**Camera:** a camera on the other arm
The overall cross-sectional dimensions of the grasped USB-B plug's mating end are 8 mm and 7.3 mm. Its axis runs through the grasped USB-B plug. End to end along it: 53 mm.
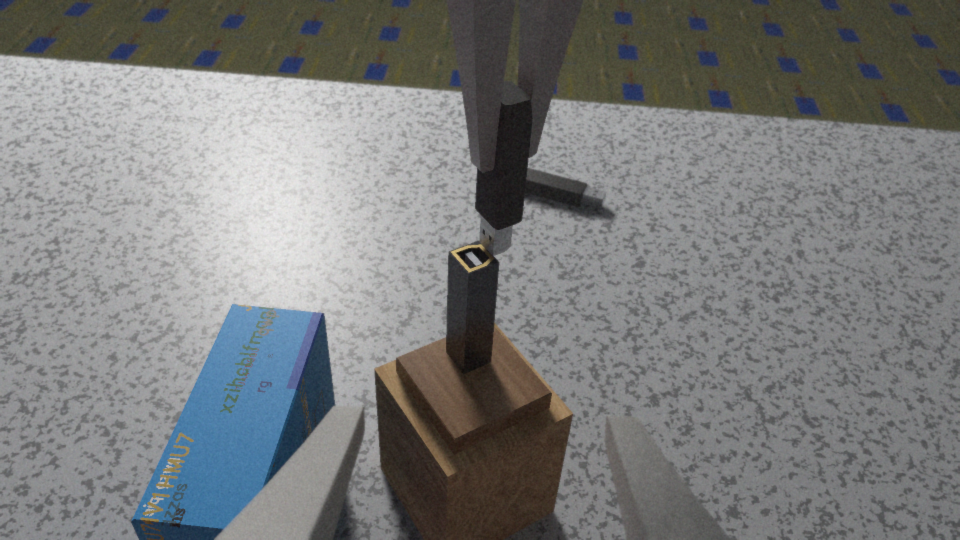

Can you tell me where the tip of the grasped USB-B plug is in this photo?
(495, 245)

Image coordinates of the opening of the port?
(473, 256)

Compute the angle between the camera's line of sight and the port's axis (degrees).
49

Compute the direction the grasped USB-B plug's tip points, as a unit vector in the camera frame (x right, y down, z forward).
[-0.05, 0.74, 0.67]

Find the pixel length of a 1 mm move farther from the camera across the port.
2.1

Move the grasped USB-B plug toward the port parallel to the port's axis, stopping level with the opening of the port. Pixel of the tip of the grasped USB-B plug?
(495, 248)

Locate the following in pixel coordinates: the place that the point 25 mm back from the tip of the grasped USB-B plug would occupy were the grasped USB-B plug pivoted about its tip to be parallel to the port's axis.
(501, 179)

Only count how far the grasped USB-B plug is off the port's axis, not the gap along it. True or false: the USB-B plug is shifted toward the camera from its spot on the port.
False

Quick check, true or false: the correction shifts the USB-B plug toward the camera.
True
